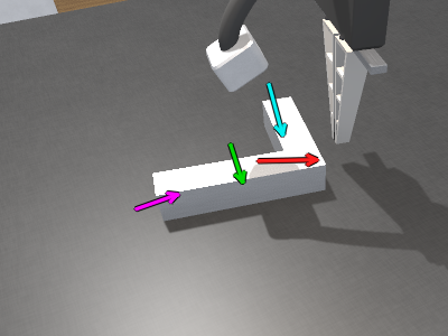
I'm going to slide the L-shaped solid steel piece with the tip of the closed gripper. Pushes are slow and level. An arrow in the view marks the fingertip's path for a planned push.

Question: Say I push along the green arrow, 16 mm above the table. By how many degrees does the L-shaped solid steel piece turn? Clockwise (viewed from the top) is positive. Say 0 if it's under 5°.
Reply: -13
